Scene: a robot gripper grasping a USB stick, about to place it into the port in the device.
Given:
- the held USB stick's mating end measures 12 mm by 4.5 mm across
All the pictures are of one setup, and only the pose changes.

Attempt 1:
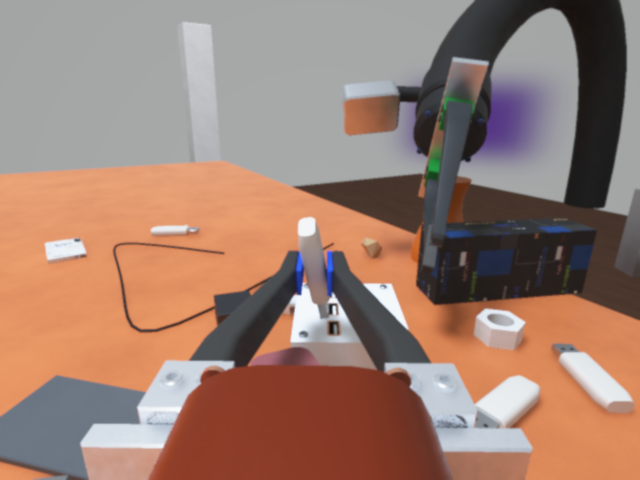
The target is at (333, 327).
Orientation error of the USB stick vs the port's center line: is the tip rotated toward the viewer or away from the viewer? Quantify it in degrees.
Away, 19 degrees
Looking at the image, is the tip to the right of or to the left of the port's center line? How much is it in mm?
Left, 4.8 mm
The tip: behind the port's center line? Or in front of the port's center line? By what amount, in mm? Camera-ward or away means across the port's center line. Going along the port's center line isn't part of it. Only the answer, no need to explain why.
Behind, 4.7 mm
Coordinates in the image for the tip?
(324, 309)
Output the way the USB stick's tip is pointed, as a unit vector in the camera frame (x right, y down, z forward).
[0.15, 0.78, 0.60]

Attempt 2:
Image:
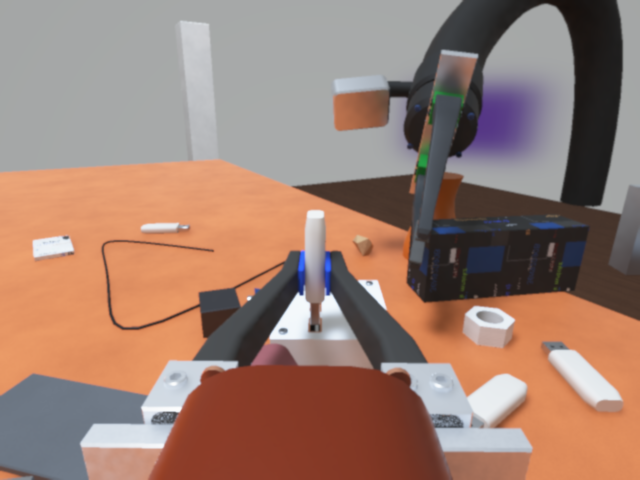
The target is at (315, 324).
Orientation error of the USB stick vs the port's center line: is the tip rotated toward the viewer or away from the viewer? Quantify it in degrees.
0 degrees
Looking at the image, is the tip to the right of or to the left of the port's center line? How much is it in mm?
0.0 mm
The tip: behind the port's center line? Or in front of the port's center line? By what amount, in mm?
0.0 mm
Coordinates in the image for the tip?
(315, 318)
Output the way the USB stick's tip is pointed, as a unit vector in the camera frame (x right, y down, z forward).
[-0.01, 0.95, 0.32]

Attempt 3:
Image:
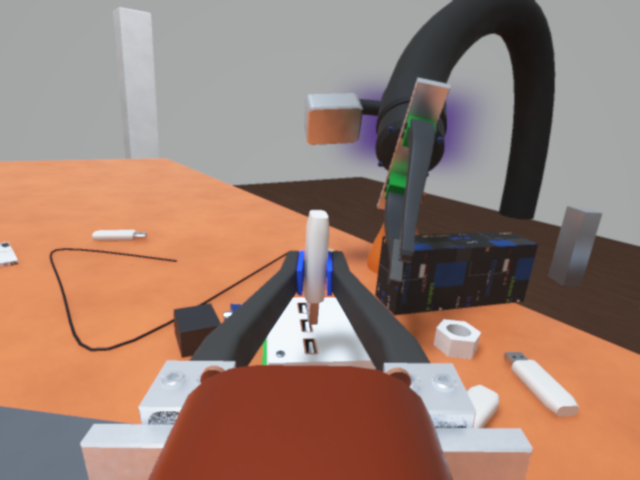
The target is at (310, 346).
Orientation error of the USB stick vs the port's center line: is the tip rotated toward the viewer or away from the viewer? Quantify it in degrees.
0 degrees
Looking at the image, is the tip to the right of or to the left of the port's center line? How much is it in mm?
0.0 mm
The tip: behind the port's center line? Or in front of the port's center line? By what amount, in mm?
0.0 mm
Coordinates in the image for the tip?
(311, 318)
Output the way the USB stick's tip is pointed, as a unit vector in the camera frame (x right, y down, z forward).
[-0.07, 0.95, 0.31]

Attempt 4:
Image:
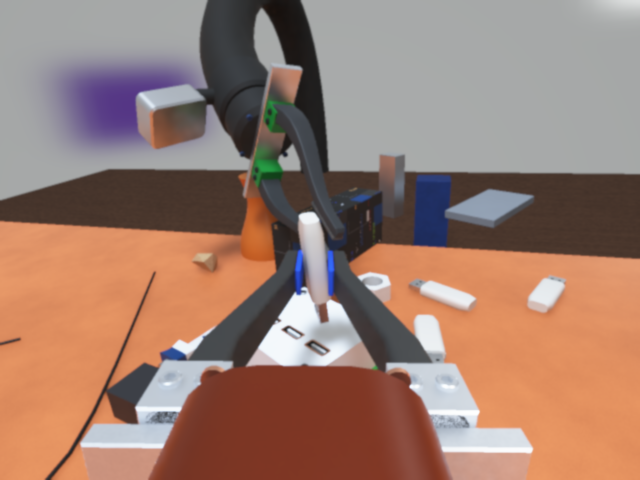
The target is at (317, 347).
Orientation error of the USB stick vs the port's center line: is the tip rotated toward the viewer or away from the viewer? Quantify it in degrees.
Away, 3 degrees
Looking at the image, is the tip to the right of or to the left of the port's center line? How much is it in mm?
Right, 3.1 mm
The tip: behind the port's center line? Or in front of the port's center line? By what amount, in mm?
Behind, 2.5 mm
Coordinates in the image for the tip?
(321, 315)
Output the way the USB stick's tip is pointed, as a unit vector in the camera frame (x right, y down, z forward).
[0.11, 0.90, 0.42]
